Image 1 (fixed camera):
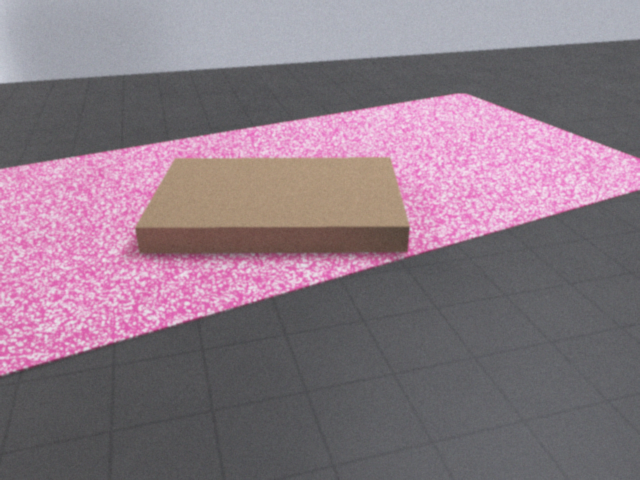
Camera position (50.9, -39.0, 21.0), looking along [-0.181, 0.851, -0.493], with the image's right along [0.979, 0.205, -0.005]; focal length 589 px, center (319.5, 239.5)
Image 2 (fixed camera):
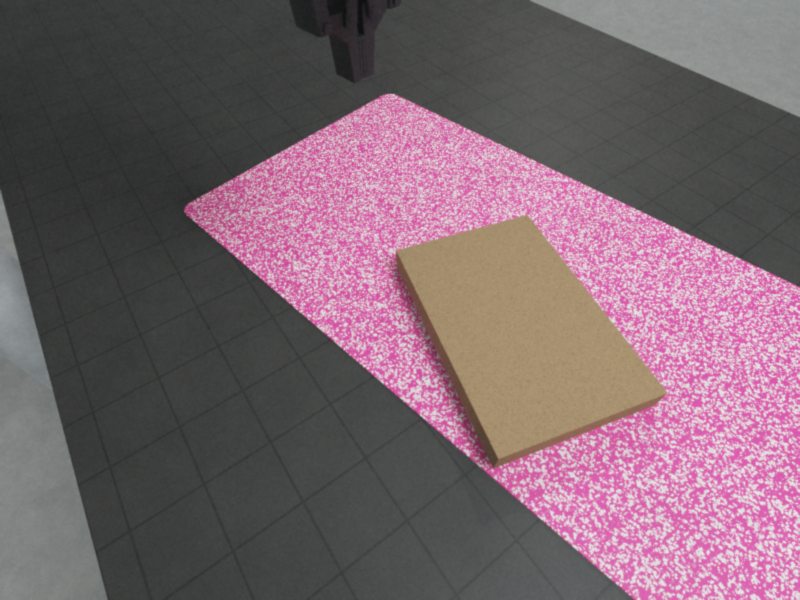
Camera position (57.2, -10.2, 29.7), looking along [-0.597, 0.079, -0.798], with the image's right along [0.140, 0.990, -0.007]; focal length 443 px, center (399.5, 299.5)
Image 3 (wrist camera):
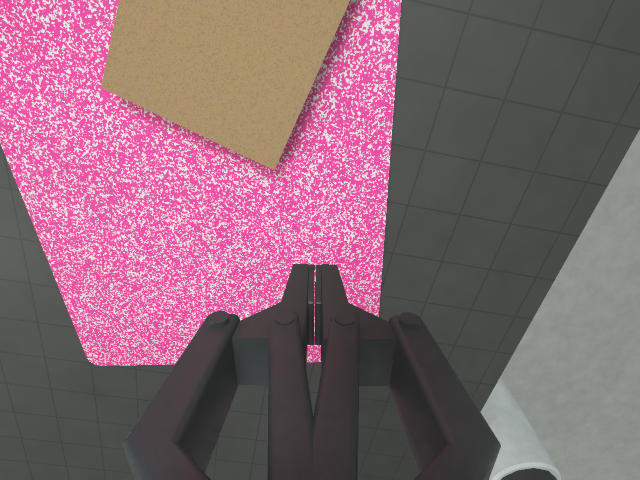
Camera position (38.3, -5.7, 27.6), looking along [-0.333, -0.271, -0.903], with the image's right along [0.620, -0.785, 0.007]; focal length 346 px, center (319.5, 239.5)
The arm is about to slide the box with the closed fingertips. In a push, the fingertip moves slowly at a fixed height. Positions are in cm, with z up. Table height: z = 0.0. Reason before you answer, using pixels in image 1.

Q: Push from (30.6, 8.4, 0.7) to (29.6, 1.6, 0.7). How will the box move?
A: Center of mass: (278, 200)
Path: (210, 161) to (169, 191)
Looking along the push, its line passes 9.5 cm right of the center of mass.
Pushing on the right turns it counterclockwise.
Answer: It slides, and turns counterclockwise by about 20° (seen from above).
